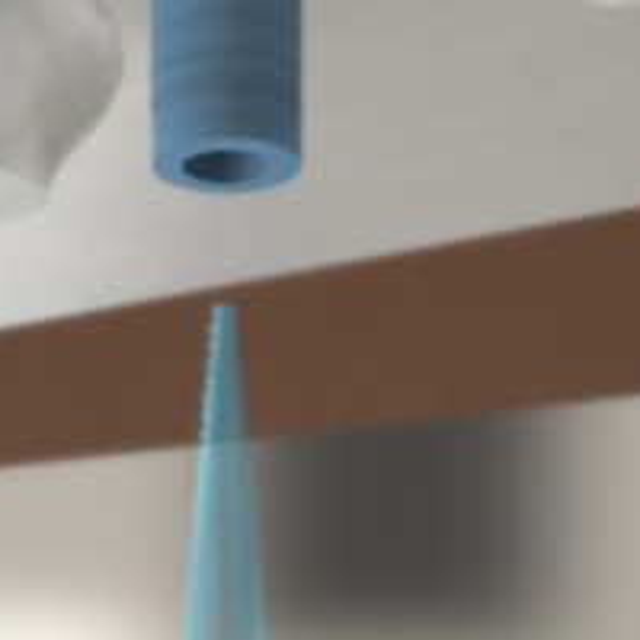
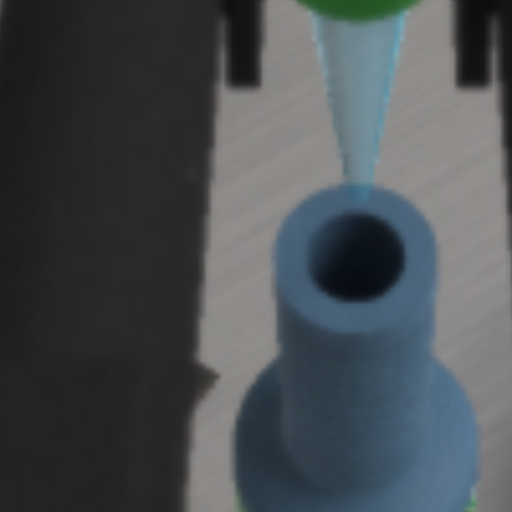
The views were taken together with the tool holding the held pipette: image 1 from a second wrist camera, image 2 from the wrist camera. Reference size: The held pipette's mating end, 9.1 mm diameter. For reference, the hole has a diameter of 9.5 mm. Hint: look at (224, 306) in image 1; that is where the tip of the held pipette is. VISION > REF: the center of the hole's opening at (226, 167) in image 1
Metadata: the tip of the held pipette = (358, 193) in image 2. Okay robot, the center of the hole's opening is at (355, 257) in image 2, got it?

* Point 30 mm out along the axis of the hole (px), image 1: (226, 458)
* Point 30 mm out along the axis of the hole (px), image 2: (355, 94)
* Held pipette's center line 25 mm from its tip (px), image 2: (358, 45)
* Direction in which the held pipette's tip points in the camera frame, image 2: [0.00, 0.59, 0.81]
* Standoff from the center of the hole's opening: 14.6 mm
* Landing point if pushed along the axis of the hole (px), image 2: (358, 266)
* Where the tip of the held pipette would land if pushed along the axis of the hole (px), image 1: (224, 163)
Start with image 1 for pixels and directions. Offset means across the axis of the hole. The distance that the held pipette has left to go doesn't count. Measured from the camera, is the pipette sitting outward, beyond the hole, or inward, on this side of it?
Inward
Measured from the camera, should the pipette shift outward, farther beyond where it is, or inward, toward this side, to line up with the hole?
Outward
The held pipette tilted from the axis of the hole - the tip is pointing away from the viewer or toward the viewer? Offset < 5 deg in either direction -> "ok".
ok
